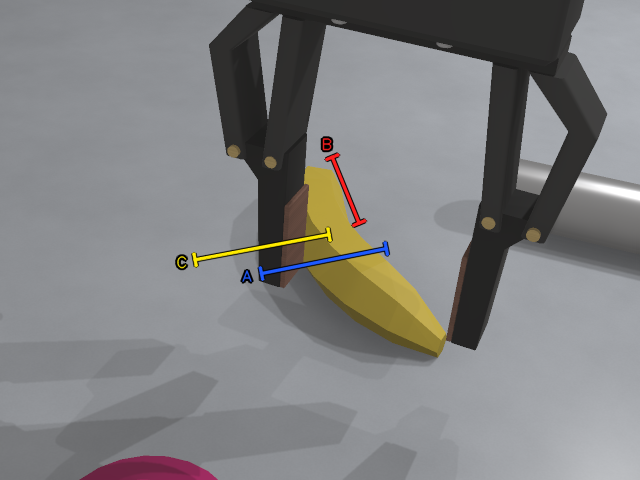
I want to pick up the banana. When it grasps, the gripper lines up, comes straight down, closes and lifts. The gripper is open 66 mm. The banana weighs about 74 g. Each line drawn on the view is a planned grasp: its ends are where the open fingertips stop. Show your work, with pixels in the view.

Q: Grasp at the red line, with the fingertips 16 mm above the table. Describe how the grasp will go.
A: Open fingertips: [332, 157] and [359, 223]
Way in: a finger hits the banana at [347, 223].
Answer: A finger hits the banana on the way in.
